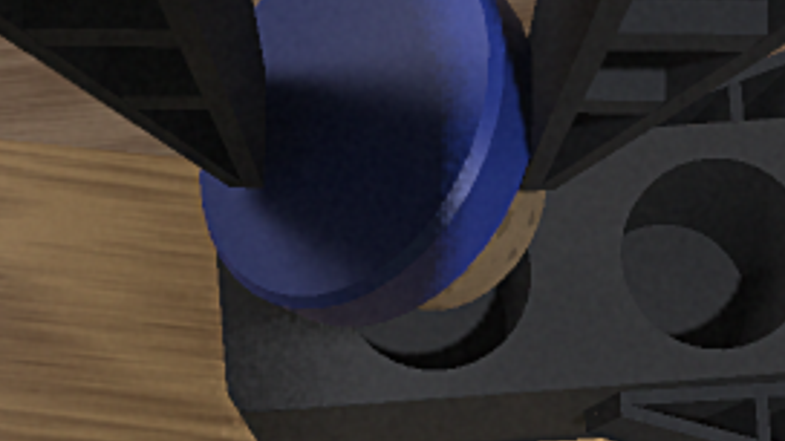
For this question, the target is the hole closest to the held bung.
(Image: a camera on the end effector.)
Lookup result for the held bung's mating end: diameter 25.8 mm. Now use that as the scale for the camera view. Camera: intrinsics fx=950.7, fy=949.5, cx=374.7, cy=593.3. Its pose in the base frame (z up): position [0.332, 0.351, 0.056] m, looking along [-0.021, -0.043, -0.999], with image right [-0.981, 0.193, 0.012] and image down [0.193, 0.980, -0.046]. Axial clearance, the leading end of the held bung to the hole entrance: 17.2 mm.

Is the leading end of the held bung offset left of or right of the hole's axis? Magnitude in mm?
0 mm
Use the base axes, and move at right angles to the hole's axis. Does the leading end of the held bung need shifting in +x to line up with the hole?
Yes
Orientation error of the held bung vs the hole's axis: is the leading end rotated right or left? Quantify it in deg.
Right, 34°
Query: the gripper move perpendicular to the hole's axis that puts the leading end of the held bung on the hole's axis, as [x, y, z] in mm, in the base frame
[0.8, 1.8, -0.1]
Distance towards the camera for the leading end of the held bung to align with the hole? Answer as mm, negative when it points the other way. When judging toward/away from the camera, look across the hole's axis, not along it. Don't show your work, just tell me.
2
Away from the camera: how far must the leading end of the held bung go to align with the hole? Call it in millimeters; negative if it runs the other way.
-2
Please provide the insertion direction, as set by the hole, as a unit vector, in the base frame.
[0.00, -0.03, -1.00]
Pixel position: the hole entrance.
(434, 274)
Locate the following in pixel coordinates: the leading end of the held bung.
(449, 205)
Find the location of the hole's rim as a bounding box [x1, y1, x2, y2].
[337, 178, 531, 370]
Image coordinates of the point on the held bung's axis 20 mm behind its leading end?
(348, 130)
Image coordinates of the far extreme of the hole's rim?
(454, 180)
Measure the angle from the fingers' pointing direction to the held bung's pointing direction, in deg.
33°
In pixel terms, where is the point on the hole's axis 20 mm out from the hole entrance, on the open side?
(448, 211)
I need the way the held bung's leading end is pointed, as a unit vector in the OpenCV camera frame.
[0.56, 0.03, 0.83]
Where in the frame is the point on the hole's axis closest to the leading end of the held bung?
(445, 221)
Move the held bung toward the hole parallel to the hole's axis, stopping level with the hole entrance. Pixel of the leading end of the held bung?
(437, 260)
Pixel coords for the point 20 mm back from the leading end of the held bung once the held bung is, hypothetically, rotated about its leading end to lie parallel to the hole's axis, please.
(468, 115)
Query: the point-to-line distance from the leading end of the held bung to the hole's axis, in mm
2 mm
